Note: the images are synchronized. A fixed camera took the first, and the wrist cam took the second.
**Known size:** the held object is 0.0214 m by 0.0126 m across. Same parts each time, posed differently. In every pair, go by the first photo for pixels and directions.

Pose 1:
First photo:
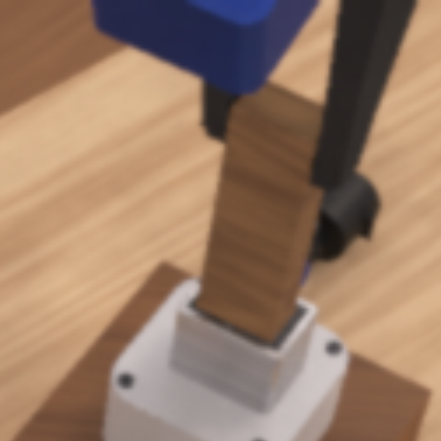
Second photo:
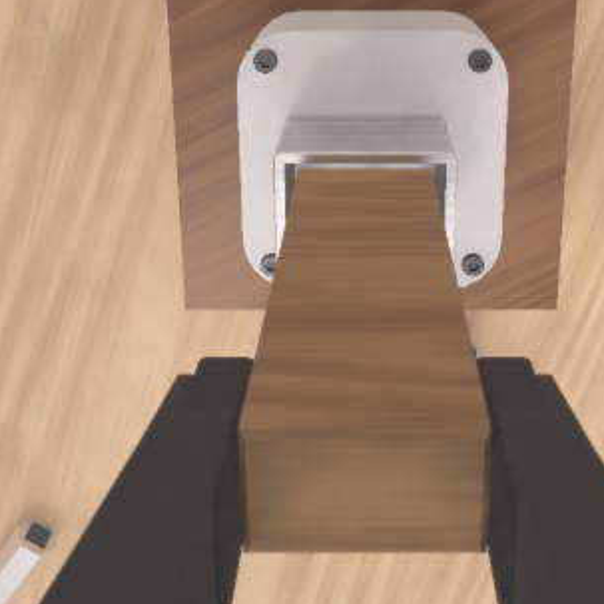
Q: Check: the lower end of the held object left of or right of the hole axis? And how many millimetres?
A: 1 mm left
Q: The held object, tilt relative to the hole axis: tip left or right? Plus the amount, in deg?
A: 0°
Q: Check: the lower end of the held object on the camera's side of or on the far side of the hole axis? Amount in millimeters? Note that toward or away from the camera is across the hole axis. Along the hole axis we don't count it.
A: 2 mm to the camera's side
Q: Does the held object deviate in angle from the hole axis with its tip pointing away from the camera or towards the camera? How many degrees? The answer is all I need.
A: 0°
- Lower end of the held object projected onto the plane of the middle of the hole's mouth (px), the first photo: (244, 313)

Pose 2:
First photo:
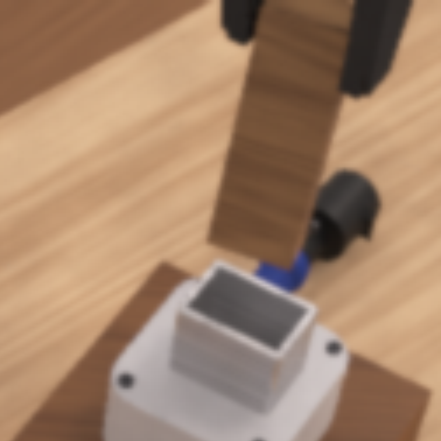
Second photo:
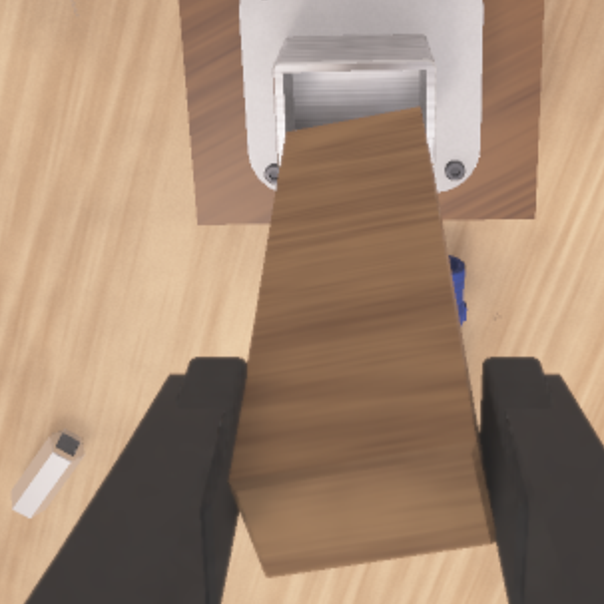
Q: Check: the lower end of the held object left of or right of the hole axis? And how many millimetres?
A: 2 mm left
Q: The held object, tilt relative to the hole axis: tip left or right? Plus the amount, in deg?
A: 3° left
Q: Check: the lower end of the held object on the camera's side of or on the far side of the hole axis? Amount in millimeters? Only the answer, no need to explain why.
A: 1 mm to the camera's side
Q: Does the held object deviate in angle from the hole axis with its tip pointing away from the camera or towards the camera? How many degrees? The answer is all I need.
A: 8° towards
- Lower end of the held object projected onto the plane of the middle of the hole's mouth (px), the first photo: (241, 309)

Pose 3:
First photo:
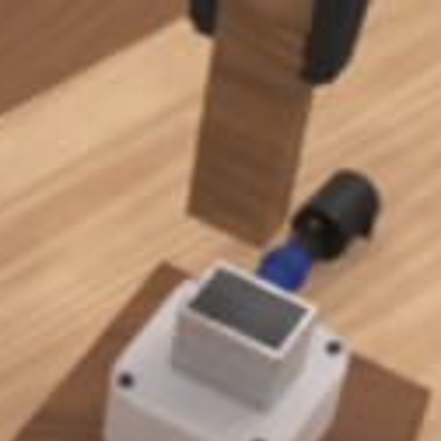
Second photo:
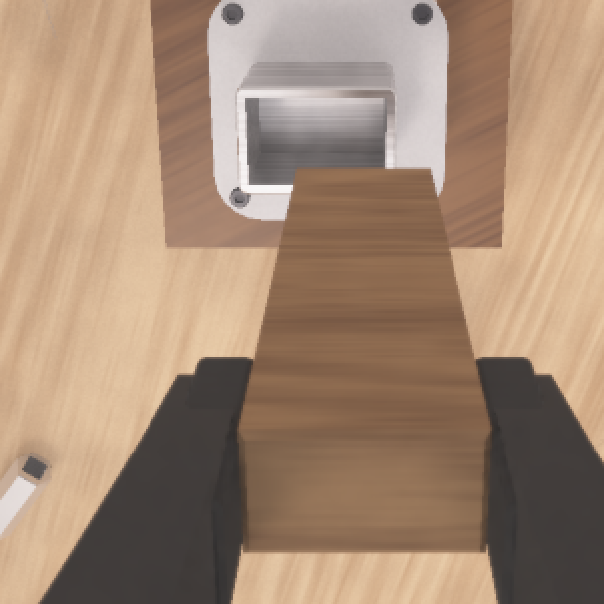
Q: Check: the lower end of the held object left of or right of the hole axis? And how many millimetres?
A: 7 mm left
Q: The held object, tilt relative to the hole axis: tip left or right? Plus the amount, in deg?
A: 0°
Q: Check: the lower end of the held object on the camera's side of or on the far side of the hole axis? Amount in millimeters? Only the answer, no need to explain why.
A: 6 mm to the far side
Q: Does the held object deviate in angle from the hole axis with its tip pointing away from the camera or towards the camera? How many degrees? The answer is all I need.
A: 0°
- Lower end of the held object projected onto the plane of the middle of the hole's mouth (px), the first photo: (223, 285)

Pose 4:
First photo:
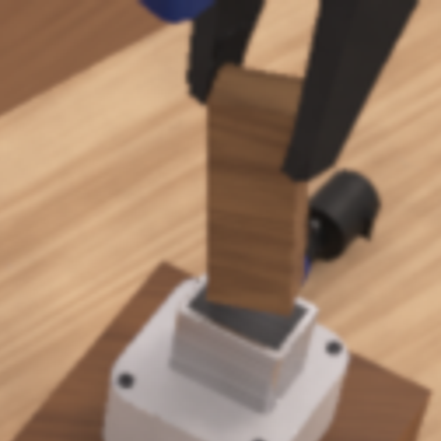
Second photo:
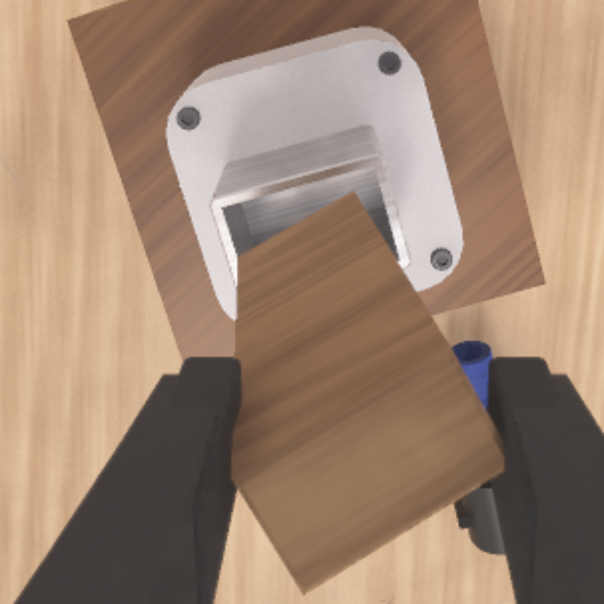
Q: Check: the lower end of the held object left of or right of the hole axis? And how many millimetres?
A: 1 mm right
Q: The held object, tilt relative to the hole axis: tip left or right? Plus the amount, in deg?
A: 7° right
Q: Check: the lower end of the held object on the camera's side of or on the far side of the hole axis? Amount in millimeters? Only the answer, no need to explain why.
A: 2 mm to the far side
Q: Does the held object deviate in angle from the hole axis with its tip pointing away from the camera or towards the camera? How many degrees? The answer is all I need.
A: 2° away
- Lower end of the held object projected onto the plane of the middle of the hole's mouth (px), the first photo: (252, 303)
